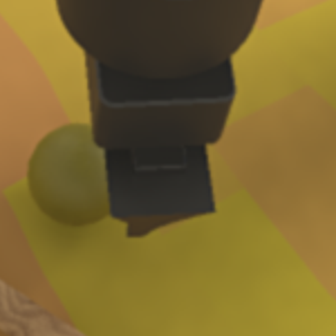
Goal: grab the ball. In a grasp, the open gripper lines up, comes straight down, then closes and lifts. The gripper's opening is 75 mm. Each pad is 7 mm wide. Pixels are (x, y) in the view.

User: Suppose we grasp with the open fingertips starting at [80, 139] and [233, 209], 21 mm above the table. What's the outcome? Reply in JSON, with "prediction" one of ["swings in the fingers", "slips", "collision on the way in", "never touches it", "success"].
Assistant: {"prediction": "collision on the way in"}
